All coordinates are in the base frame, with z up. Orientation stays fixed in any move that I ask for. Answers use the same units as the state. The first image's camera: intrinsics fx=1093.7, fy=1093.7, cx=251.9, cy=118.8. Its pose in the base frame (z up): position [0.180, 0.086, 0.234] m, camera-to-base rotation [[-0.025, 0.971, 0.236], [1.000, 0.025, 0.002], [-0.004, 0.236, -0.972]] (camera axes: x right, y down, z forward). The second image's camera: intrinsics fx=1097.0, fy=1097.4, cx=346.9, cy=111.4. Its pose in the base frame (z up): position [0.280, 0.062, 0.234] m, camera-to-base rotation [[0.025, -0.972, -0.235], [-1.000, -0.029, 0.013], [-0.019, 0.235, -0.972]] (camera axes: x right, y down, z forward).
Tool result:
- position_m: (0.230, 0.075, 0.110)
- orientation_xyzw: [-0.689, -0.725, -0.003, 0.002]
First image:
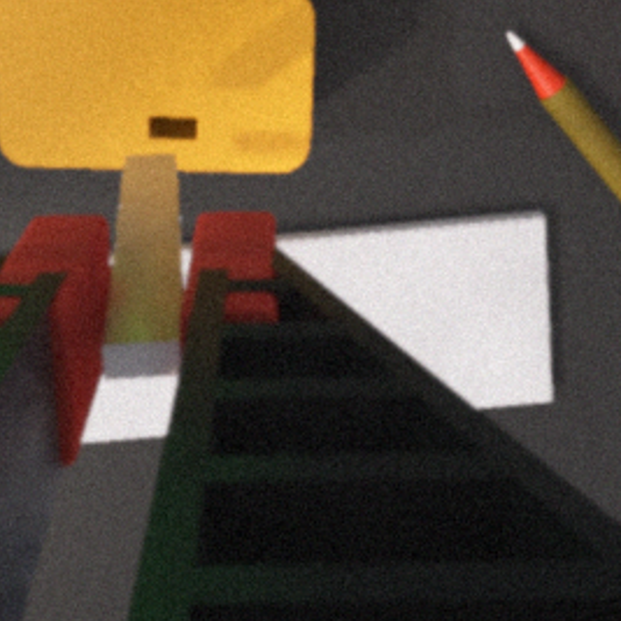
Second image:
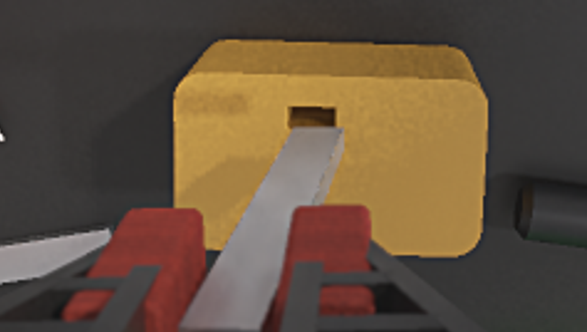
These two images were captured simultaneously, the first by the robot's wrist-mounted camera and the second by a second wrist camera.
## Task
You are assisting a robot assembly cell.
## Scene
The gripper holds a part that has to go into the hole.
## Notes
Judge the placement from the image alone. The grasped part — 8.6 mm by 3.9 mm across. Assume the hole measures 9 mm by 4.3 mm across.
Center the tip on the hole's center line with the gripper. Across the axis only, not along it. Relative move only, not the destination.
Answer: (-0.002, 0.002, 0.000)
